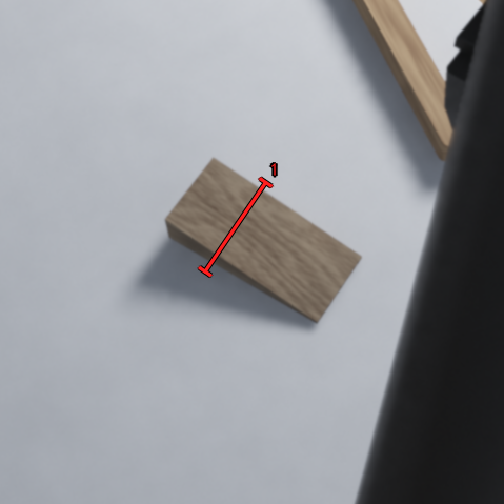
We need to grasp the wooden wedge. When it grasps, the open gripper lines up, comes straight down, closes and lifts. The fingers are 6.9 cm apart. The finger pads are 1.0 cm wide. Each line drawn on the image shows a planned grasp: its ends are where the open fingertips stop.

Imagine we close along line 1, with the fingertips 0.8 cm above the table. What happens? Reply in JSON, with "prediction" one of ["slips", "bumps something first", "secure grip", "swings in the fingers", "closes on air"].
{"prediction": "secure grip"}
